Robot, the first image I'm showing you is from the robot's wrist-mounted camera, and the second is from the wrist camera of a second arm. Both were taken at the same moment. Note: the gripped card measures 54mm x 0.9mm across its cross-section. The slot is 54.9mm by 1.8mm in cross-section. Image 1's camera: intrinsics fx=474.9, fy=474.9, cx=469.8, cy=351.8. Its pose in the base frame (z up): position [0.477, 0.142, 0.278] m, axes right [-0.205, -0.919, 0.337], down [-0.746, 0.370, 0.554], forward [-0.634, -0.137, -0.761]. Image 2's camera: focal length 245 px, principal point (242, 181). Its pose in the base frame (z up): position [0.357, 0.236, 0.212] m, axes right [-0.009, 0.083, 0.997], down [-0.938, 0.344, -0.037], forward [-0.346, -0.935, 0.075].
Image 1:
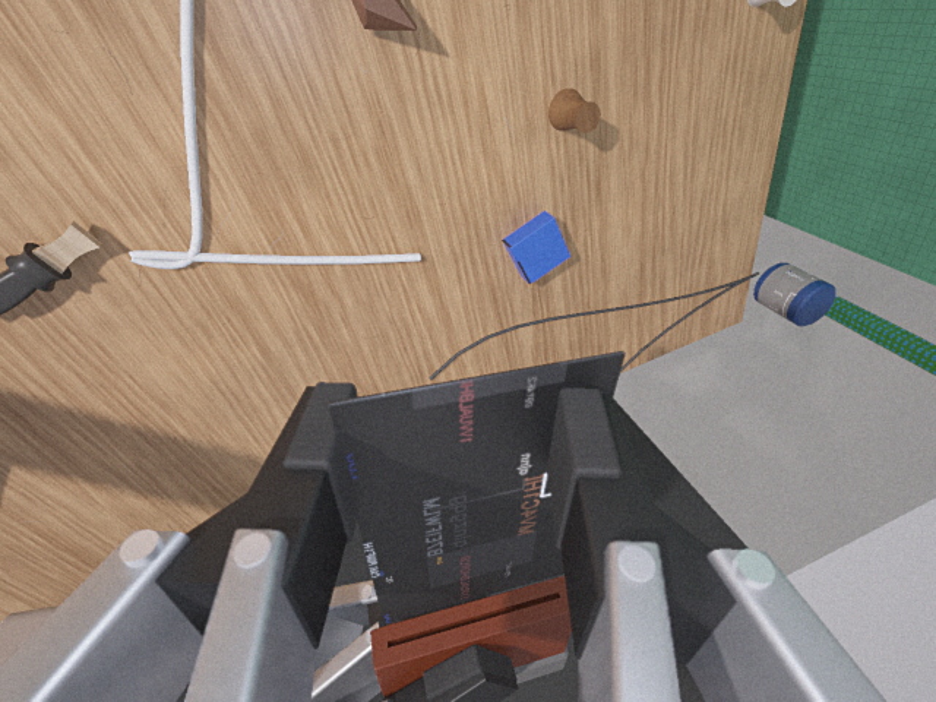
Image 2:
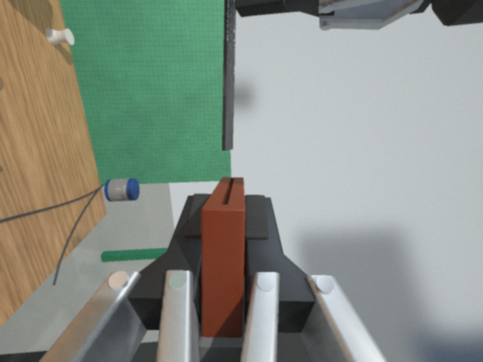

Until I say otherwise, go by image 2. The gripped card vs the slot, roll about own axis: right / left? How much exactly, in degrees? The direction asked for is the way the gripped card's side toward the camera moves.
0.0°
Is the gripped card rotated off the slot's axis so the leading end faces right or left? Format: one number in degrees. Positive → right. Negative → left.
-0.3
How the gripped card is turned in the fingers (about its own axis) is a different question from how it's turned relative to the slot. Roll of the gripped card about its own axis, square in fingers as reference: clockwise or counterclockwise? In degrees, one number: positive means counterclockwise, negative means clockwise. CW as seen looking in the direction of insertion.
17.1
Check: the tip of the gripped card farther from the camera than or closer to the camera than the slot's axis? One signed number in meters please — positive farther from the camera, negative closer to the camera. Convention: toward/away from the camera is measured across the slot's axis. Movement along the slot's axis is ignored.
0.0000
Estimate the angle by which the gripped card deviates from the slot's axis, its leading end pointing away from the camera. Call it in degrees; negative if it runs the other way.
-0.3
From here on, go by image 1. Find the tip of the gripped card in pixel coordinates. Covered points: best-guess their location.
(476, 596)
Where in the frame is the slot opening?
(476, 618)
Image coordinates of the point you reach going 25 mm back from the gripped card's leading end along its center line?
(478, 552)
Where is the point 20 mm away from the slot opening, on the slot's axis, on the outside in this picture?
(477, 588)
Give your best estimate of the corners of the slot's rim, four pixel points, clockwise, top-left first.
(389, 641), (556, 592), (559, 598), (389, 647)
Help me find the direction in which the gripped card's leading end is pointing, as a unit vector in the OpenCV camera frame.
[-0.01, 0.78, 0.63]
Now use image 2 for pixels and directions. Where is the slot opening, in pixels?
(229, 187)
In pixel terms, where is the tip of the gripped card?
(229, 149)
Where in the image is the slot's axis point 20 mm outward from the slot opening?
(230, 133)
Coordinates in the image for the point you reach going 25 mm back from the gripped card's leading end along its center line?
(230, 78)
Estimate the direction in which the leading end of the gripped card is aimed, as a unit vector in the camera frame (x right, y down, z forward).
[-0.03, 0.99, 0.14]
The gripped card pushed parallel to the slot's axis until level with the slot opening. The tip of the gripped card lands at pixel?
(228, 187)
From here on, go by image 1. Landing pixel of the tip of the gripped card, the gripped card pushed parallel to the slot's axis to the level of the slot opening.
(476, 617)
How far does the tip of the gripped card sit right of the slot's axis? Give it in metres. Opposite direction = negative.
-0.0002
